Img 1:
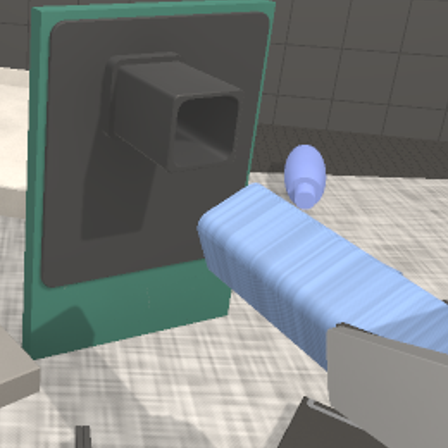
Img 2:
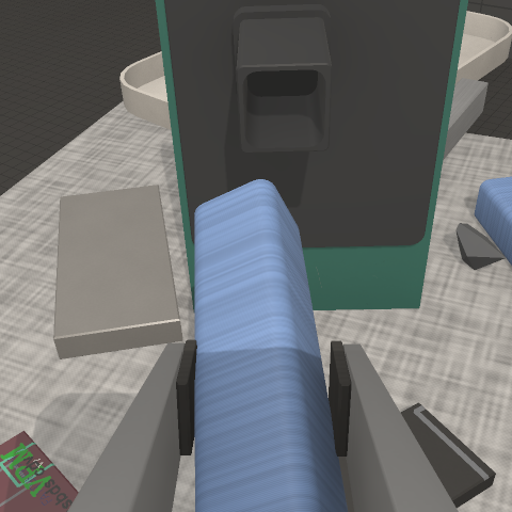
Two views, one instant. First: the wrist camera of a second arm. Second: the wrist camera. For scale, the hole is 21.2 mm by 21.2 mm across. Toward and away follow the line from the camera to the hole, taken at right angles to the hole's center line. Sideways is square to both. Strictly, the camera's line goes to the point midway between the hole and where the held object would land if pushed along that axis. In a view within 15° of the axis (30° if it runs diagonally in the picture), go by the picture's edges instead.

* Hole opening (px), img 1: (206, 131)
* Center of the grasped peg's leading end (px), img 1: (234, 227)
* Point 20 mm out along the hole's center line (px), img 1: (249, 156)
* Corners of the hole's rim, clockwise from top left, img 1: (178, 100), (240, 94), (231, 160), (171, 168)
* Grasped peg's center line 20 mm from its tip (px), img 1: (291, 270)
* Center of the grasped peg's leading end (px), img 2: (247, 224)
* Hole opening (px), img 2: (284, 110)
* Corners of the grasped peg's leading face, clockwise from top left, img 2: (188, 210), (268, 174), (304, 237), (229, 268)
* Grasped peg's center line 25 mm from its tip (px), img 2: (253, 294)
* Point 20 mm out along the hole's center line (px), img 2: (286, 147)
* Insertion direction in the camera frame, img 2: [0.01, -0.66, 0.75]
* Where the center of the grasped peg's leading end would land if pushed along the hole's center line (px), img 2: (249, 163)
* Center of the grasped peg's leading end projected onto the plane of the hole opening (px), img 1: (172, 182)

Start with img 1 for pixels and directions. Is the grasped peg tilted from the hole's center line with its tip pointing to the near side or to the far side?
Near side

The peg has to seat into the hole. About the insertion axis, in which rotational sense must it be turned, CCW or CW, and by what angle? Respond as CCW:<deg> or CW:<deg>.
CW:24.2

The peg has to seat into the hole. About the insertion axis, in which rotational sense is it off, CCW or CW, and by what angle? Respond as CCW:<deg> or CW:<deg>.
CCW:24.2

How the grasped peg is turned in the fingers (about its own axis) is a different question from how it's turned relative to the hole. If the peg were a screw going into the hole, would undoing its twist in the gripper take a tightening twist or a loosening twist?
It would take a tightening twist of 25.8 degrees.

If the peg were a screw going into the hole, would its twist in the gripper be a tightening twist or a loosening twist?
It would be a loosening twist of 25.8 degrees.

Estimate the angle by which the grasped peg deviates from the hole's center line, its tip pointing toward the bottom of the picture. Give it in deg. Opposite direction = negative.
-0.8

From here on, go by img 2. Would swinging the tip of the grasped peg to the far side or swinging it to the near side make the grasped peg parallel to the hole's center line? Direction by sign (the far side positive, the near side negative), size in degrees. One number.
+3.6
